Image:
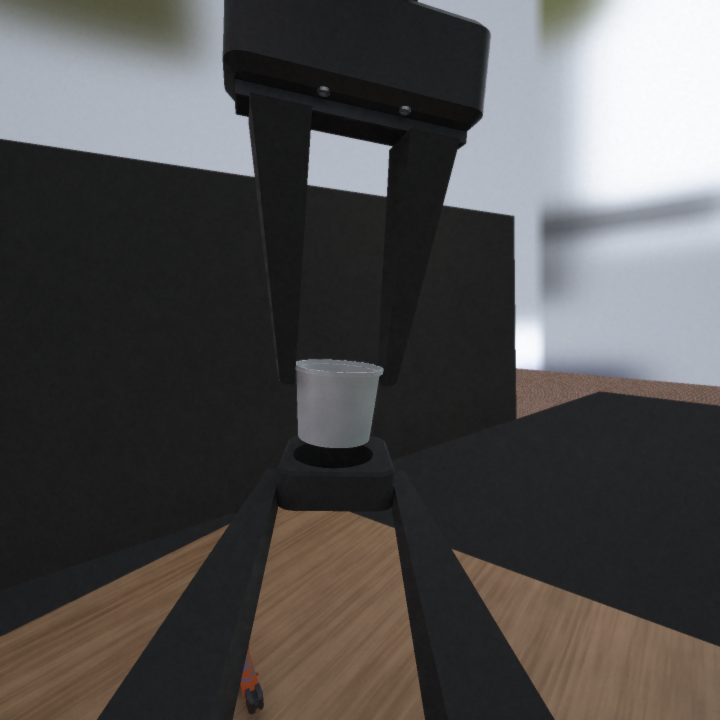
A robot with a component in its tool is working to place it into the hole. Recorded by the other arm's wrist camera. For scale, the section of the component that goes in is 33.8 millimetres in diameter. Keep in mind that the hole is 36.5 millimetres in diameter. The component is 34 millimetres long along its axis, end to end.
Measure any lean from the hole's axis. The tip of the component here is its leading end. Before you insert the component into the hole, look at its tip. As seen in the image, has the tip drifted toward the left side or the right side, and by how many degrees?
The left side, 2 degrees

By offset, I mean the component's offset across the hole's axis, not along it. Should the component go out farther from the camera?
No

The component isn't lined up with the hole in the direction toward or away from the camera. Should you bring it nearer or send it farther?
Nearer
